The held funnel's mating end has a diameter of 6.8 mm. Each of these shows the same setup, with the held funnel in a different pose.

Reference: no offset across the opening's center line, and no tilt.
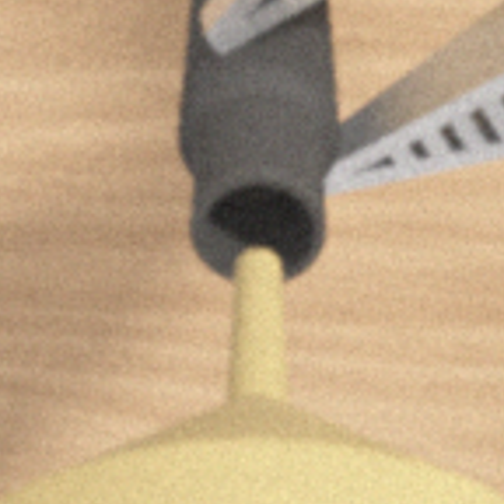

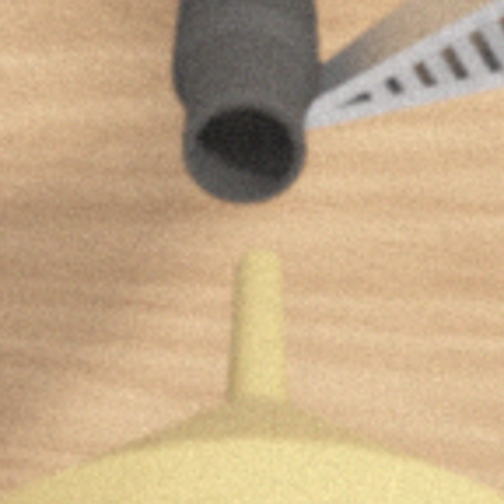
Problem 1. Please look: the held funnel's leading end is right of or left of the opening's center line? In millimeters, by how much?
2.0 mm right
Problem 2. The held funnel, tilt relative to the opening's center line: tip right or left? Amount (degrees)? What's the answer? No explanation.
0.0°
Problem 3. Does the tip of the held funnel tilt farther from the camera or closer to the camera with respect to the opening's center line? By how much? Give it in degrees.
0.0°

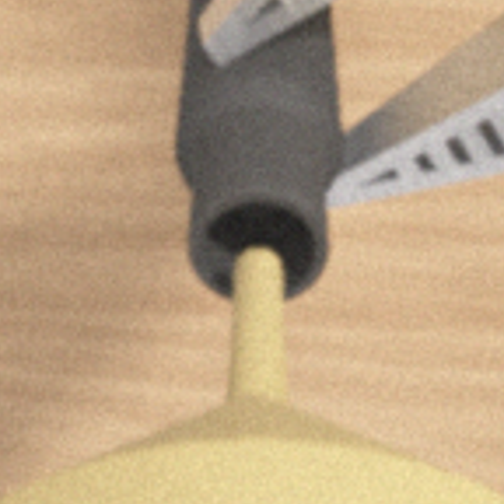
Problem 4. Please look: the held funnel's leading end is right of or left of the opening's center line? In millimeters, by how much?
0.0 mm
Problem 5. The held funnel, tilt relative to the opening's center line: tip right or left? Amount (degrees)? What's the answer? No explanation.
0.0°
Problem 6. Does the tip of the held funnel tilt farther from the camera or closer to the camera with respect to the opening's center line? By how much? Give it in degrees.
0.2° farther

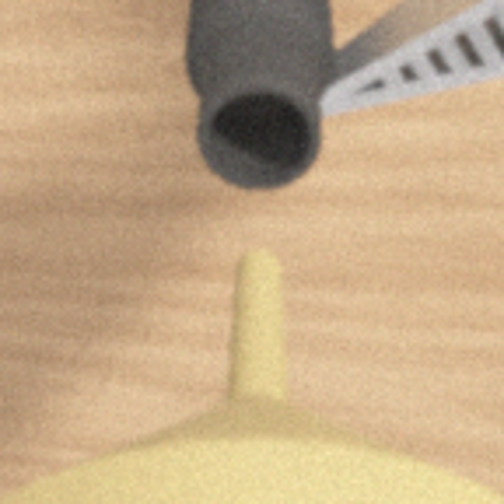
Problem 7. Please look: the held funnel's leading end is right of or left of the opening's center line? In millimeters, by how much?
0.1 mm left
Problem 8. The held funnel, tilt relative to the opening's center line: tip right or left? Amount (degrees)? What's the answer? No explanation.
0.0°
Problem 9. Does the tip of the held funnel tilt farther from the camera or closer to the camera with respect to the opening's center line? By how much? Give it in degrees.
0.0°

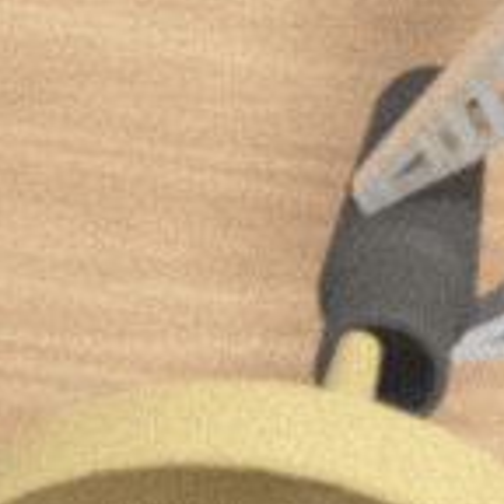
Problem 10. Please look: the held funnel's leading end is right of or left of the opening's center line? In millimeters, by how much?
3.4 mm left
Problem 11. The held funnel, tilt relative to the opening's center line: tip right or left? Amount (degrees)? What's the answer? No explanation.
0.5° right
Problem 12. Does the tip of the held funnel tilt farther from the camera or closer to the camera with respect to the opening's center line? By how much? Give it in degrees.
0.3° closer

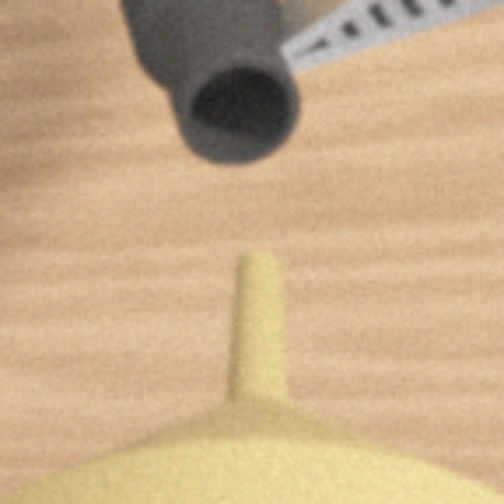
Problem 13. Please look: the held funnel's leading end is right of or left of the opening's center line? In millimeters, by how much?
4.5 mm left
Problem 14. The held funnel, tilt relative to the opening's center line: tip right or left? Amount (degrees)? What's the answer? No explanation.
11.0° right
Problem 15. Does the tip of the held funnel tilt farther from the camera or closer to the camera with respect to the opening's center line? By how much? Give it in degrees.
5.9° farther

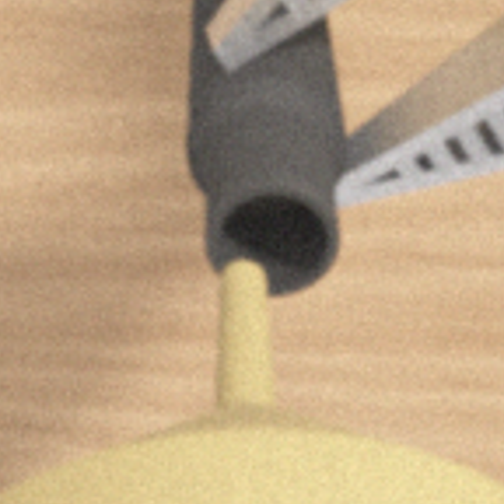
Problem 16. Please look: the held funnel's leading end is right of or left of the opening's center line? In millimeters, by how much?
3.9 mm left
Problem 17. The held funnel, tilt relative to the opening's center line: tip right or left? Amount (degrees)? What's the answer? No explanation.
0.0°
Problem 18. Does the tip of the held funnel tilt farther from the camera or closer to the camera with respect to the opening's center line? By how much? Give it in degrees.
0.0°

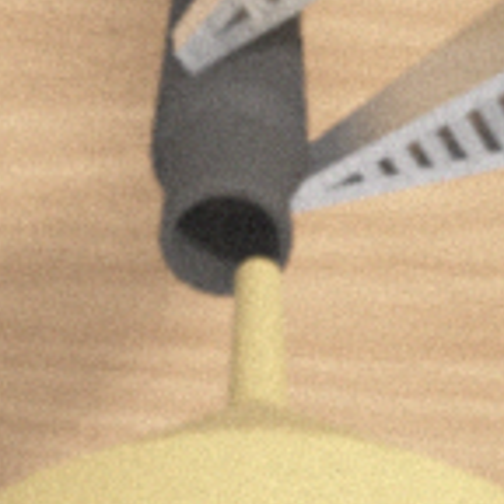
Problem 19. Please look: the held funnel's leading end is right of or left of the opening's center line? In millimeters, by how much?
4.1 mm right
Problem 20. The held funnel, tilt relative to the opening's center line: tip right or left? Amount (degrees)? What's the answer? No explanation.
0.0°
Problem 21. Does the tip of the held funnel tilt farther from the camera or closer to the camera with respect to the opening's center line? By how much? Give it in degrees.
0.5° closer
